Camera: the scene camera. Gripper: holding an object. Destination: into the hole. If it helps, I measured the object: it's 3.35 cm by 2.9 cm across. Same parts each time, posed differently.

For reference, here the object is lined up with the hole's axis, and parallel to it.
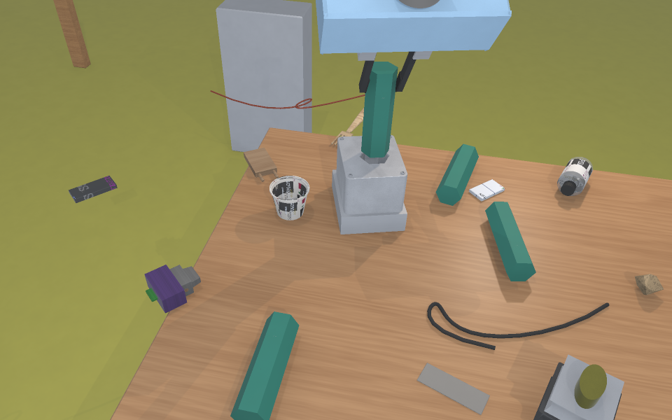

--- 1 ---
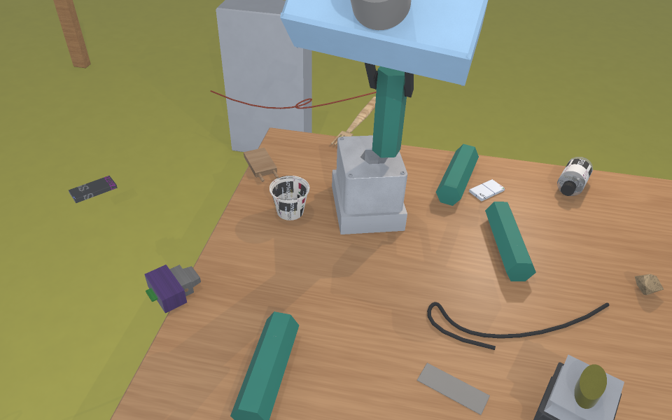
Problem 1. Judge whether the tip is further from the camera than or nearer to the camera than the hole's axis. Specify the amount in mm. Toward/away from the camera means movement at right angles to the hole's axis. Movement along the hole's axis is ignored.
7.5 mm nearer

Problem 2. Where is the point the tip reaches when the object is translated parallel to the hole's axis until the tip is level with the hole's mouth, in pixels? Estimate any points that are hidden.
[385, 160]

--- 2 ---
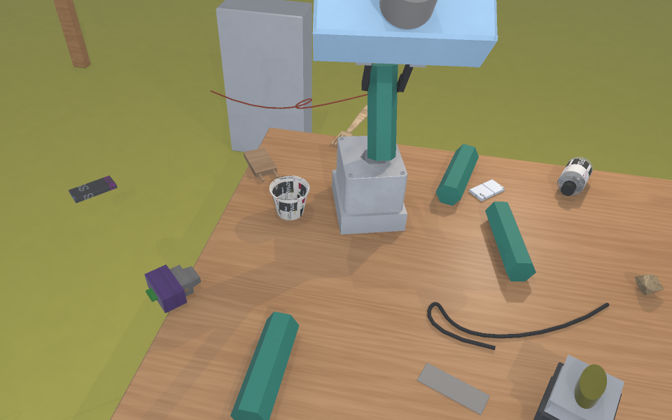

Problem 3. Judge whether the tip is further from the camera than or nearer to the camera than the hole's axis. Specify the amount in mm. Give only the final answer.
10.3 mm nearer

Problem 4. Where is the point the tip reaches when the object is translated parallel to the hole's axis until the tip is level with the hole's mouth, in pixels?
[381, 161]

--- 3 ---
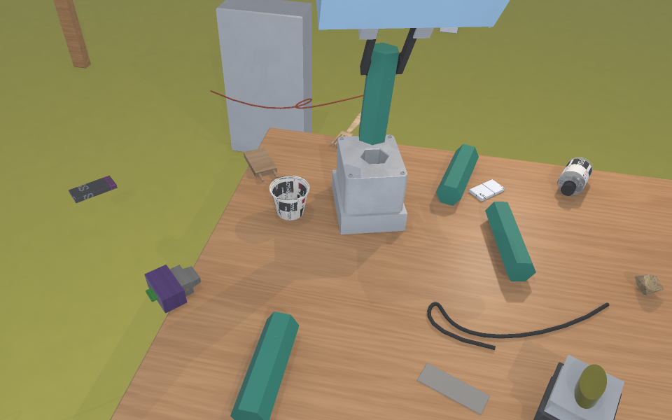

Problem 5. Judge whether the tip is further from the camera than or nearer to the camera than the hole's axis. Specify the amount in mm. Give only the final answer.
7.4 mm nearer

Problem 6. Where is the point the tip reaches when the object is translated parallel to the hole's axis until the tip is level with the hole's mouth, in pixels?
[369, 159]

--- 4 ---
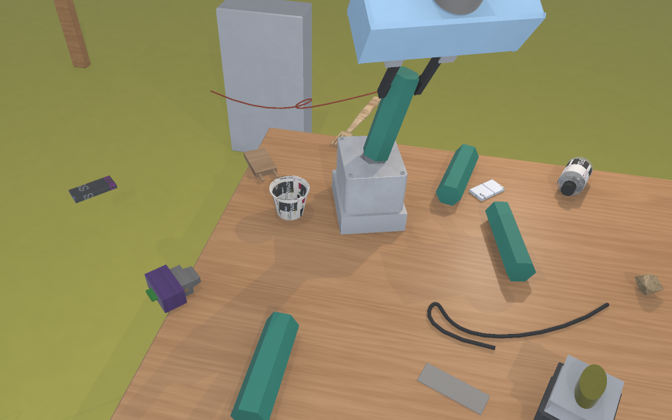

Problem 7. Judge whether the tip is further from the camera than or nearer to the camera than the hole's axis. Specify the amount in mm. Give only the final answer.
2.9 mm nearer

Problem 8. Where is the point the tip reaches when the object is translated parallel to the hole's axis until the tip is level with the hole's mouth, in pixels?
[374, 157]

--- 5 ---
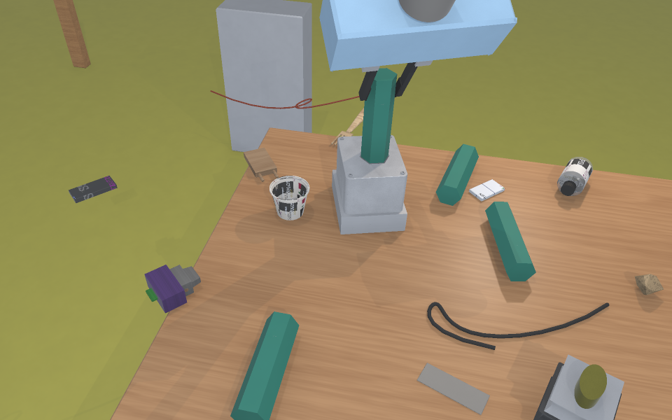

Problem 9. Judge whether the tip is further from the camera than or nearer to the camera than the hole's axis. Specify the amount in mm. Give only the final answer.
0.1 mm nearer

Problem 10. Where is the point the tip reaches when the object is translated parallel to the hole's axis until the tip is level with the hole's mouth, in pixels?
[374, 156]

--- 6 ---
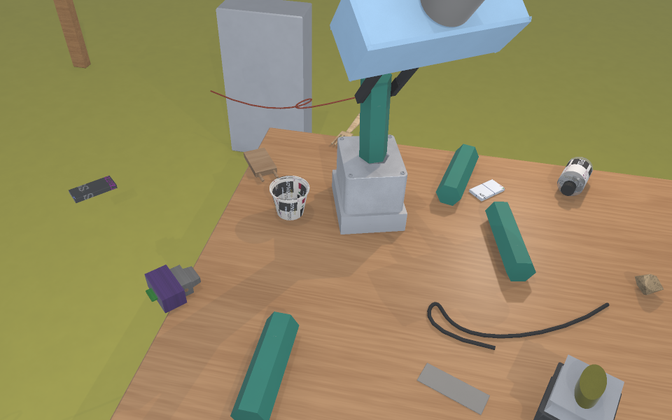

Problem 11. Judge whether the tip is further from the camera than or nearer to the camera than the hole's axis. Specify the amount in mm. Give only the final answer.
5.7 mm nearer

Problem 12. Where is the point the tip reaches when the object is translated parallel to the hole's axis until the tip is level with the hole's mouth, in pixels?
[372, 158]
